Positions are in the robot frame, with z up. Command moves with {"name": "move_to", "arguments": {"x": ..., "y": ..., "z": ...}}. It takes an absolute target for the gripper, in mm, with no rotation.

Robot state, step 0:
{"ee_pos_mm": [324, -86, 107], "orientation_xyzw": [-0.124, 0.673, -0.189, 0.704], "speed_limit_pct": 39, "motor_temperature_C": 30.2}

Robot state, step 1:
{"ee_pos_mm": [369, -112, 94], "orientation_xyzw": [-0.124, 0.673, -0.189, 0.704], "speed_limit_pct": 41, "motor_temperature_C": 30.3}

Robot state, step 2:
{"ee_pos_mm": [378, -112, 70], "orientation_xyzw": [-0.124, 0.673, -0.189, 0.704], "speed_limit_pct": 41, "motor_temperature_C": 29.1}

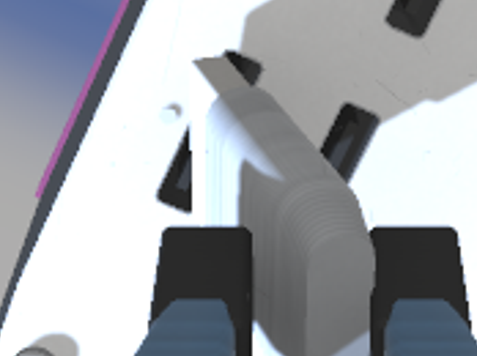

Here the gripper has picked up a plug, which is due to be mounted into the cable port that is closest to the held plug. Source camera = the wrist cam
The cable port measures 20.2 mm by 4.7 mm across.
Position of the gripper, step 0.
[324, -86, 107]
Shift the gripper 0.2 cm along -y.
{"name": "move_to", "arguments": {"x": 378, "y": -114, "z": 70}}
